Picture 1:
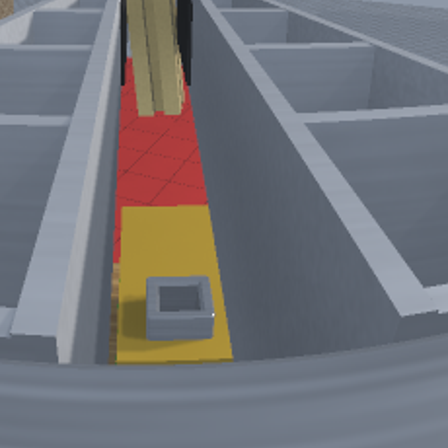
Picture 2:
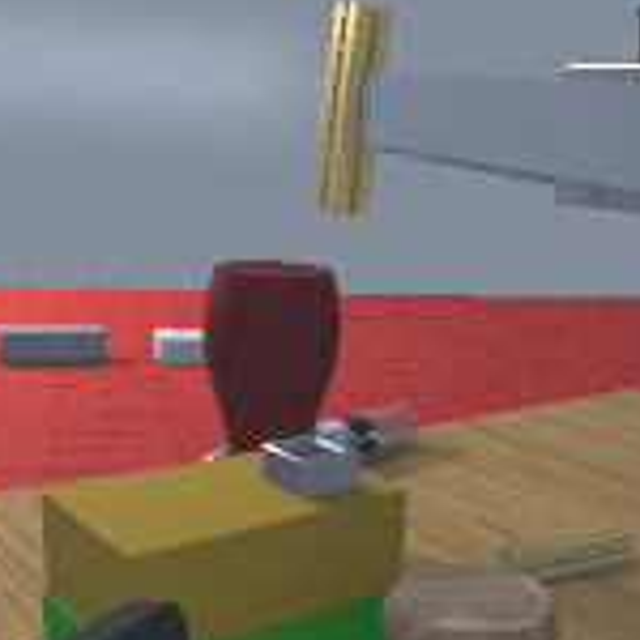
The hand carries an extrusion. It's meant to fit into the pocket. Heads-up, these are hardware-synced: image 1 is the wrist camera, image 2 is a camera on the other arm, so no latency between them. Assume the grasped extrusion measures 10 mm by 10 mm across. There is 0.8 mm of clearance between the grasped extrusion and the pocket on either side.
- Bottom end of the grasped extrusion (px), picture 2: (340, 211)
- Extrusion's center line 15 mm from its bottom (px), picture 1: (156, 49)
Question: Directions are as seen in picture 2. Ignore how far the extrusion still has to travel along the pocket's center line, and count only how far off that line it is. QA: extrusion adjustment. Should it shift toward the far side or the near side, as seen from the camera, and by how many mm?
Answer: Far side, 4.4 mm
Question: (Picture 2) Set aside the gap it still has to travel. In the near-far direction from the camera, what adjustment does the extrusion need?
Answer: Move it farther from the camera.
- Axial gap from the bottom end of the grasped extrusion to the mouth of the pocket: 61.6 mm
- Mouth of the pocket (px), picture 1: (179, 295)
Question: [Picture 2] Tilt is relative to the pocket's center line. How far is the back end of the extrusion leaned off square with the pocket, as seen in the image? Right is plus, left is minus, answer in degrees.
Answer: 2°
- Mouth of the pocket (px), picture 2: (311, 447)
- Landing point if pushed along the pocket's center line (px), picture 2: (328, 453)
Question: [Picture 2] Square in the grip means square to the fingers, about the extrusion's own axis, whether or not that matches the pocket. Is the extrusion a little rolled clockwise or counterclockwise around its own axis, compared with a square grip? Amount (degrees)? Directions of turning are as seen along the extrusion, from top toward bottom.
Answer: 10° clockwise
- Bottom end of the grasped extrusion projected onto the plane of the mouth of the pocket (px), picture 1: (158, 297)
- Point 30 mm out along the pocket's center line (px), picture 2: (315, 333)
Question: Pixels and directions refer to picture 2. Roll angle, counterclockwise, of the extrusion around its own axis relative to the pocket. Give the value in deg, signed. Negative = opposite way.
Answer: -10
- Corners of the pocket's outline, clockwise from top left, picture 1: (158, 283), (197, 282), (200, 307), (160, 308)
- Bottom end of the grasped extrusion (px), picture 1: (162, 107)
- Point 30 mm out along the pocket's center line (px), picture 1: (183, 213)
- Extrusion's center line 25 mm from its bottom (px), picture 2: (351, 109)
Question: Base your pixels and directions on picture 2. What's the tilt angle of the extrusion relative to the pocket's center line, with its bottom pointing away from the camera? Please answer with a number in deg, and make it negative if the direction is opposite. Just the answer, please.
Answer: 6
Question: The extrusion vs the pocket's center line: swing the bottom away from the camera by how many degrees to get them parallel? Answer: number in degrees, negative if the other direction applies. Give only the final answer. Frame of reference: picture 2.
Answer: -6
